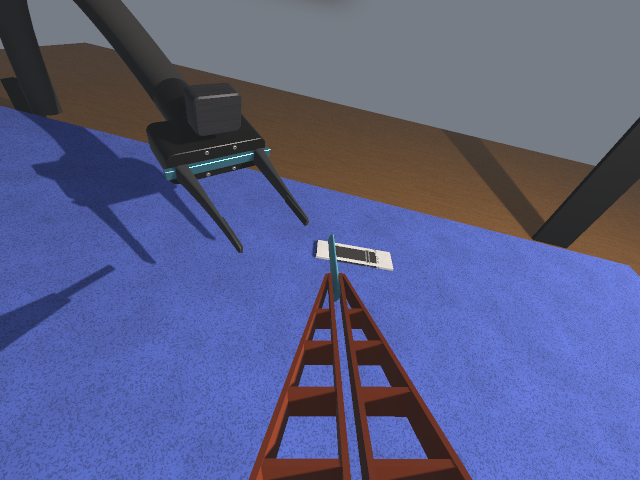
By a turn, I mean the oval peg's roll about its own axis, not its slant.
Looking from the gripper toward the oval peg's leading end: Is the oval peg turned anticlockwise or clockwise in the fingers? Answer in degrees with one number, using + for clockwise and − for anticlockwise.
19

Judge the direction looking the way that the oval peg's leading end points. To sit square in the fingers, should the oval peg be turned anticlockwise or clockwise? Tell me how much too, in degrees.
Anticlockwise, 19°
